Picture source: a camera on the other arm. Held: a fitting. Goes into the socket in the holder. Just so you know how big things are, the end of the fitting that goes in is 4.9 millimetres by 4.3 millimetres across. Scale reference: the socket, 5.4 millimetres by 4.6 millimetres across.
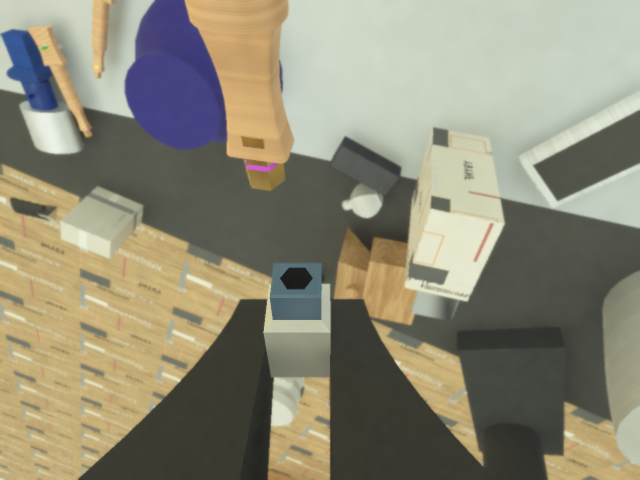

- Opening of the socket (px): (296, 278)
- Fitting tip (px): (266, 177)
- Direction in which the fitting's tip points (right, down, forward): [0.01, 0.59, 0.81]
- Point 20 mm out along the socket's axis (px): (289, 177)
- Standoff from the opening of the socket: 20.9 mm
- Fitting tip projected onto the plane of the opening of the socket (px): (278, 284)
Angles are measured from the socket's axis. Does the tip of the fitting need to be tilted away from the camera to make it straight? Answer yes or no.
no
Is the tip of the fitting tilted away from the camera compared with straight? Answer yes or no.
yes
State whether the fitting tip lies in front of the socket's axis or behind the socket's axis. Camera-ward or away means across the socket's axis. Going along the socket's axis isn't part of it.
In front
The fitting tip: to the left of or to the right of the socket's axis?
Left
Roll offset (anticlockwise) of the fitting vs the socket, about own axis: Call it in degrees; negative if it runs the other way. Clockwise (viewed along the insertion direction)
-11
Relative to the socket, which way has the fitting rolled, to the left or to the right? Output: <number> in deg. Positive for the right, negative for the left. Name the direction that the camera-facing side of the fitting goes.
-11
